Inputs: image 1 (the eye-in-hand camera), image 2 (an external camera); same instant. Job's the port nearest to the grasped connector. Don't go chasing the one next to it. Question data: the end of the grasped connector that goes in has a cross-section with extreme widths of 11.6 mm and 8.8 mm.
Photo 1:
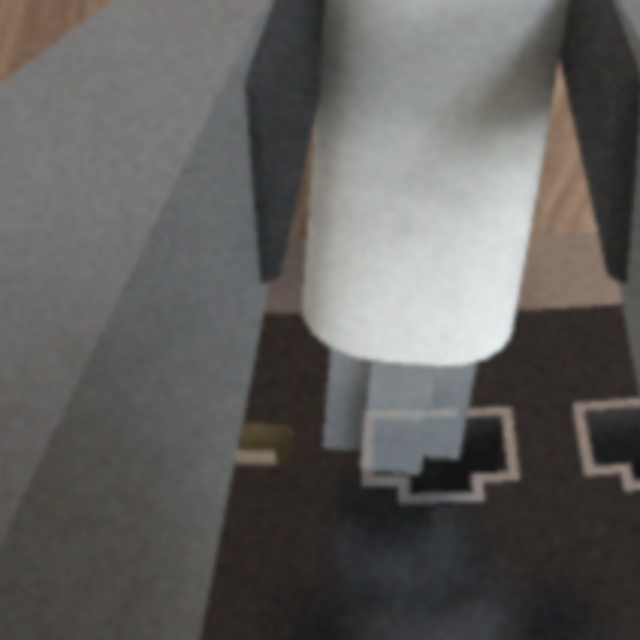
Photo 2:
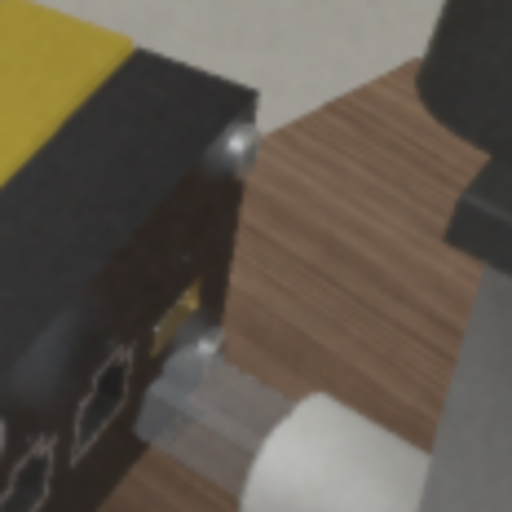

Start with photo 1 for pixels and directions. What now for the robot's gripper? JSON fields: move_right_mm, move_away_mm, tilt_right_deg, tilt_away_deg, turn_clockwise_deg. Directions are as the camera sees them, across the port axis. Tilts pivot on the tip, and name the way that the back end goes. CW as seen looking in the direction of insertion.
{"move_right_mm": 4.2, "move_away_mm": 2.4, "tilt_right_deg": -6, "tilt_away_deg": -5, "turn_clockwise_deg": -2}
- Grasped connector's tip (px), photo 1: [392, 429]
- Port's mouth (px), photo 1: [438, 445]
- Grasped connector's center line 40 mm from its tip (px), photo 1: [440, 44]
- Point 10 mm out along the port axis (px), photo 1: [439, 379]
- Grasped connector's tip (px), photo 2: [165, 388]
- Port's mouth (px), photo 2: [102, 405]
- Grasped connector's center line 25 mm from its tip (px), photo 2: [356, 502]
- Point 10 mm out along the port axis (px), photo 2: [181, 439]
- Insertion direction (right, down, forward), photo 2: [-0.82, -0.30, 0.48]
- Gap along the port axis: 5.7 mm
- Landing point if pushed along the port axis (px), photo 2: [120, 370]
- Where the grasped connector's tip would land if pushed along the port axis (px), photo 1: [393, 465]
